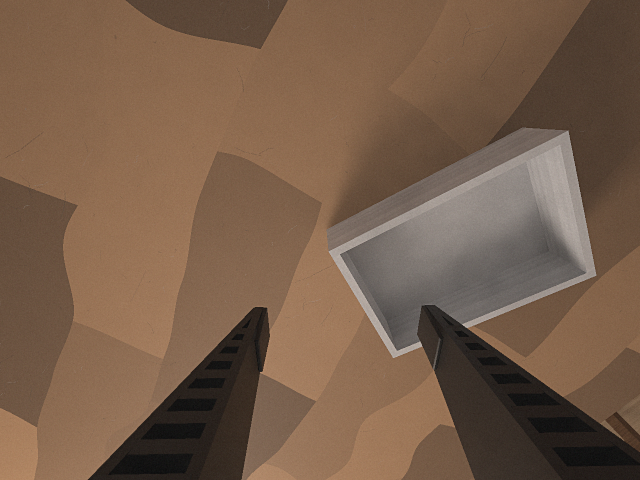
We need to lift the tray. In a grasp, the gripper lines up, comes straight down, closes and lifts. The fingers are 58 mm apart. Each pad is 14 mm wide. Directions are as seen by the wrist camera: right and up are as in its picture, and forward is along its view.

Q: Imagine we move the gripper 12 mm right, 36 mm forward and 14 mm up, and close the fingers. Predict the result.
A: It's held firmly, and lifts cleanly.

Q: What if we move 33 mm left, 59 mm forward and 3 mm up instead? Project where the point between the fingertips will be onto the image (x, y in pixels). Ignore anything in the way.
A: (279, 288)

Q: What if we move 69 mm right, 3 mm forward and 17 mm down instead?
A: (516, 360)

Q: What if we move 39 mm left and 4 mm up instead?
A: (243, 309)
